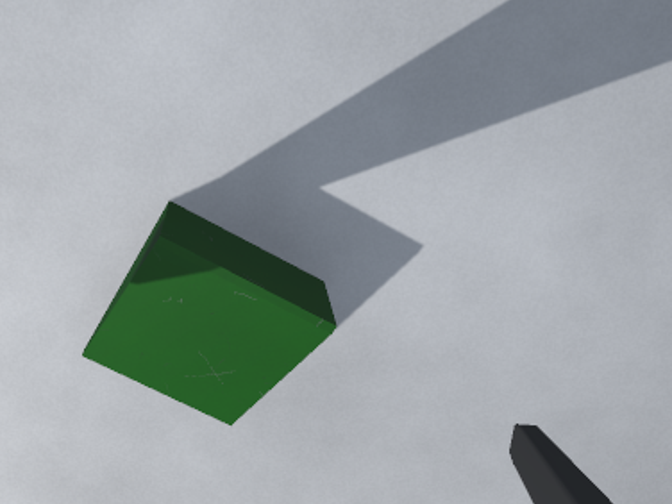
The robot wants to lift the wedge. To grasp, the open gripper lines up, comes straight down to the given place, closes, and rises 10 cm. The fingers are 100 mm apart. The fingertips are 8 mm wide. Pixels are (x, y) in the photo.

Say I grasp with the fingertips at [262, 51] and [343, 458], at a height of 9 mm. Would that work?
No.
